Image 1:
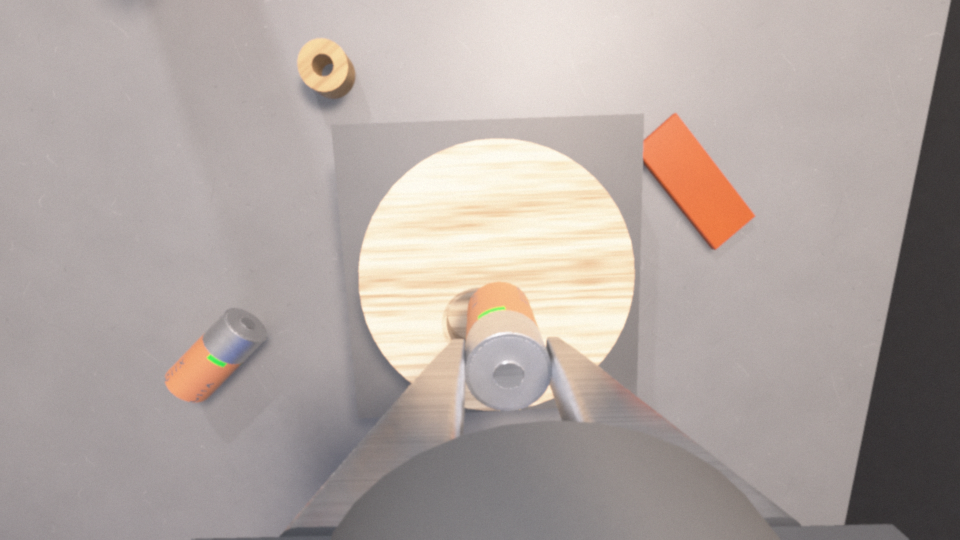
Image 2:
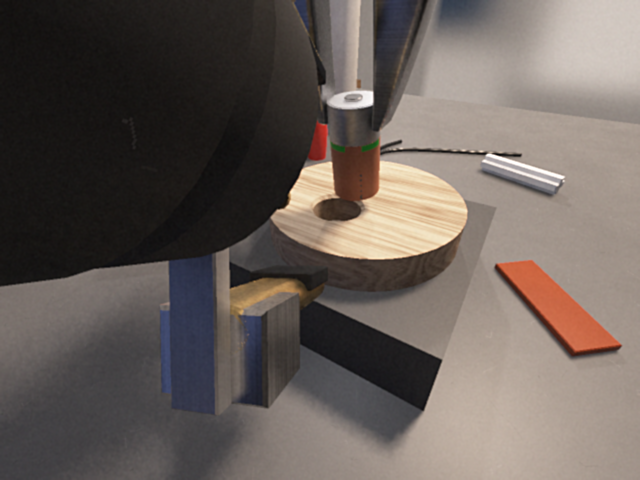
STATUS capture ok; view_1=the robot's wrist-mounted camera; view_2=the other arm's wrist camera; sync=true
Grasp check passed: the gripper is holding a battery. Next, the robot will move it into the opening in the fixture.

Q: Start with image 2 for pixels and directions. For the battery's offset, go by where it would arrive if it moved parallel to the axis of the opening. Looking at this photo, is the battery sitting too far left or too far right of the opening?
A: It's sitting too far right.
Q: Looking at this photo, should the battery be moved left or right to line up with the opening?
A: It should be moved left.
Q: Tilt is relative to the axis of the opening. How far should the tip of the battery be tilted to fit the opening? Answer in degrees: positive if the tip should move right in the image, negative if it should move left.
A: -5°
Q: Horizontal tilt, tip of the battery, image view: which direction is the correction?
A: Left
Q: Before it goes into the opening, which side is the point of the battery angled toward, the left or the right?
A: It's angled toward the right.
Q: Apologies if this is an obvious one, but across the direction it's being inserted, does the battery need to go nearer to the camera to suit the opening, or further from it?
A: nearer
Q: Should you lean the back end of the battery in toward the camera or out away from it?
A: away
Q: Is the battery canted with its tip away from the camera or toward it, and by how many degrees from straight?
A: Tip away from the camera, 5°
